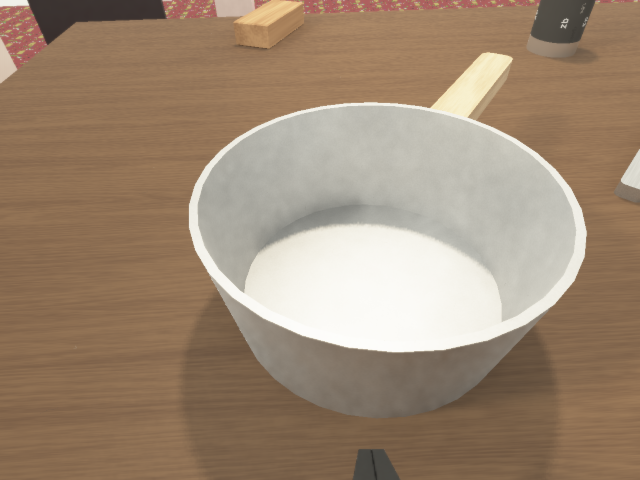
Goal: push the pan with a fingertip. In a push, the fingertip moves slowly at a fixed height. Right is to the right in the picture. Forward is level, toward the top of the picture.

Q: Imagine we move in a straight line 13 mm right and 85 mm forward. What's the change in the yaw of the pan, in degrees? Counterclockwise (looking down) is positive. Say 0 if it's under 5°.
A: 0

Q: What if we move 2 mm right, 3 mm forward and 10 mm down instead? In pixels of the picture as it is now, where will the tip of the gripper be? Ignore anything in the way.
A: [376, 468]

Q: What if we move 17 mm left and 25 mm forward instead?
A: [303, 373]

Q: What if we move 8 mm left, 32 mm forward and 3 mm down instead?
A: [336, 356]

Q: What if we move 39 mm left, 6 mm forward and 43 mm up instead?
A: [172, 353]

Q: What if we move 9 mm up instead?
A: [372, 452]
